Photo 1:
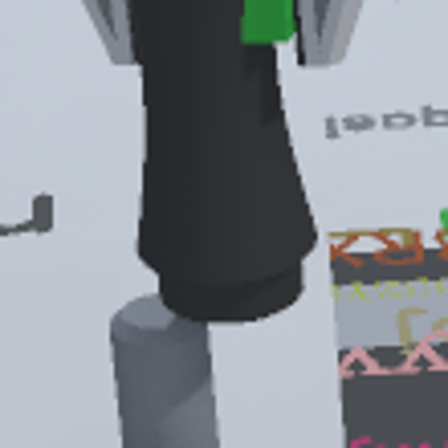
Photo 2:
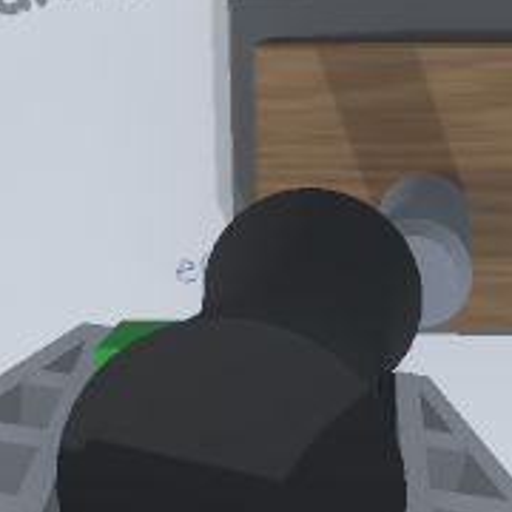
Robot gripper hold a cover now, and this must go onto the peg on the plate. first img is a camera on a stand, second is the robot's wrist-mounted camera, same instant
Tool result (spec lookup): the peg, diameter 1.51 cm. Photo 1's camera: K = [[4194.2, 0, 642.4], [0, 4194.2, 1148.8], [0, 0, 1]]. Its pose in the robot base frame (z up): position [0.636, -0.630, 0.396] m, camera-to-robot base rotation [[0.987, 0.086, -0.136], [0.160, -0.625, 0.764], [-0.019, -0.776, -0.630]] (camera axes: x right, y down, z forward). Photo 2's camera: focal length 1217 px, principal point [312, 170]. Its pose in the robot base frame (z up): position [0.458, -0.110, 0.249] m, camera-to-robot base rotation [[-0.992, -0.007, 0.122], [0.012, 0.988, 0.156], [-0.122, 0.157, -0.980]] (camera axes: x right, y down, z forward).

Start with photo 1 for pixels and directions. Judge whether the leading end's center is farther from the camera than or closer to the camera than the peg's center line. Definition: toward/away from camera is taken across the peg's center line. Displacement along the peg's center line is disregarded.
Closer
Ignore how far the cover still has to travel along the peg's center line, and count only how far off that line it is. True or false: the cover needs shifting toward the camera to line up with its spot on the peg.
False
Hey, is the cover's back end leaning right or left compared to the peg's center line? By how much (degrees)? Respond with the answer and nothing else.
Left, 1°
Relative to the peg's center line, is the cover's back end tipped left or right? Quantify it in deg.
Left, 1°
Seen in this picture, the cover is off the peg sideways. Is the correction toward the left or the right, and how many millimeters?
Toward the left, 11.7 mm
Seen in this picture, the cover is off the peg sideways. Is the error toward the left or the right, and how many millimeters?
Toward the right, 11.7 mm
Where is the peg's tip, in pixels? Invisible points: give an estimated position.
[157, 310]
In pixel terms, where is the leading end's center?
[232, 290]
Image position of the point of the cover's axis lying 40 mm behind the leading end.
[206, 42]
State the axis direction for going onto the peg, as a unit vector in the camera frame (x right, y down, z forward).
[0.02, 0.78, 0.63]
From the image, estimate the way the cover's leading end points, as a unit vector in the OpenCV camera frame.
[0.03, 0.78, 0.63]
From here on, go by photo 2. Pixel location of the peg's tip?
[414, 277]
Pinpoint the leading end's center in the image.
[318, 280]
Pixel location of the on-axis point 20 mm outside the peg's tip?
[408, 319]
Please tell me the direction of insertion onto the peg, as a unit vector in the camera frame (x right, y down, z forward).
[0.12, -0.16, 0.98]
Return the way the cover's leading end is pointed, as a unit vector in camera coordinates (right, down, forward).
[0.11, -0.15, 0.98]
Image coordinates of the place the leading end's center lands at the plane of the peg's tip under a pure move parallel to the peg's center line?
[322, 272]
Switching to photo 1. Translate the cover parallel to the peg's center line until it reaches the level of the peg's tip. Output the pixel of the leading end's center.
[234, 316]
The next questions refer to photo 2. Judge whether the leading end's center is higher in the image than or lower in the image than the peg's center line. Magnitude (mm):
Higher, 0.3 mm
